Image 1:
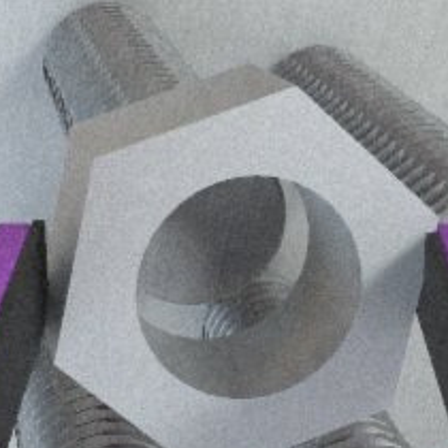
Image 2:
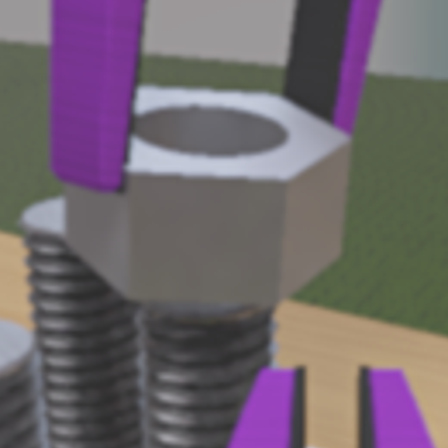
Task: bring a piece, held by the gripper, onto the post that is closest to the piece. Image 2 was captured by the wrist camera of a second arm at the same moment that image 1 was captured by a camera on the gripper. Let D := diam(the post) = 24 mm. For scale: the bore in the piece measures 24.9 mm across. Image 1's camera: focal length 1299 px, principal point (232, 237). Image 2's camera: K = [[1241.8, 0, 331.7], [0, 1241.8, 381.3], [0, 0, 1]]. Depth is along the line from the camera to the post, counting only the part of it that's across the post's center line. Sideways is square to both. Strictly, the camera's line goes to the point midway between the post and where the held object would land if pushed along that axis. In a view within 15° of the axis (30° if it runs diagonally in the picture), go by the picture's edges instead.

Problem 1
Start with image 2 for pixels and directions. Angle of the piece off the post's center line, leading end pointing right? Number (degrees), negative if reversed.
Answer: -4

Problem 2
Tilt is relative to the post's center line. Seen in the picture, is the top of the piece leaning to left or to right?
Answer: right

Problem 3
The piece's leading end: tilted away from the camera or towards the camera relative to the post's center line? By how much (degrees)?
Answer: away, 5 degrees
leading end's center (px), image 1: (210, 241)
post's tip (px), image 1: (199, 223)
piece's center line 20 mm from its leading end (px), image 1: (250, 288)
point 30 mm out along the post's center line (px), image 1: (257, 322)
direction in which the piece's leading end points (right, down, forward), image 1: [-0.23, -0.25, 0.94]
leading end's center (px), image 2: (204, 251)
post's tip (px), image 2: (205, 287)
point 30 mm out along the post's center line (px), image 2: (198, 105)
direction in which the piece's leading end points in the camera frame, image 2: [-0.09, 0.86, 0.50]
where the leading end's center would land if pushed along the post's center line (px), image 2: (205, 287)
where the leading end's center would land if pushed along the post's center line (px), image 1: (199, 223)
